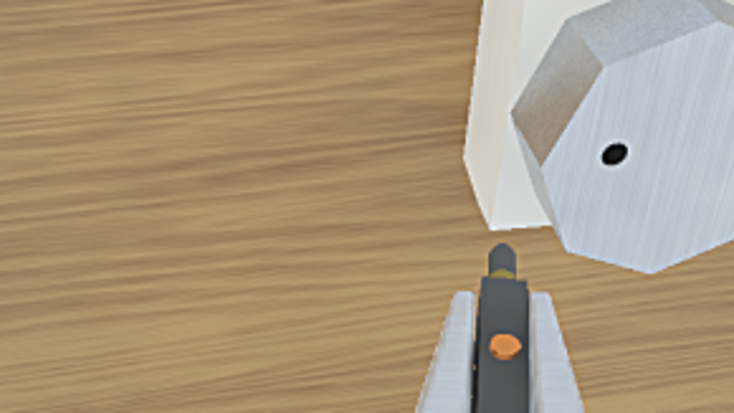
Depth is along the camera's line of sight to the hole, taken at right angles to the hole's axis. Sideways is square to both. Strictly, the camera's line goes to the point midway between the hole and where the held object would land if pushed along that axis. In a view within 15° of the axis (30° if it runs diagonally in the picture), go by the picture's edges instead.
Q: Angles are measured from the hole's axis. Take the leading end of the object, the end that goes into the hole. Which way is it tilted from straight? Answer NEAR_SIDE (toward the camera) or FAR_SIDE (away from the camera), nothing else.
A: FAR_SIDE
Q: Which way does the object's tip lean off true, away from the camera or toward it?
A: Away
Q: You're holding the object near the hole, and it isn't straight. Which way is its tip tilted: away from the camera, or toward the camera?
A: away
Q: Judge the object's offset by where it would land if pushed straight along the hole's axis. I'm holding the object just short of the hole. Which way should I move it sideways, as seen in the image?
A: Right.
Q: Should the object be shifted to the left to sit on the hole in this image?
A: No
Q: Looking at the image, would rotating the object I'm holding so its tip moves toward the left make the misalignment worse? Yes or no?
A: No
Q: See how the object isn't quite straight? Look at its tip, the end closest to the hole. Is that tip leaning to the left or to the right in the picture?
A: Right
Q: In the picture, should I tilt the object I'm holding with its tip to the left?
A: Yes
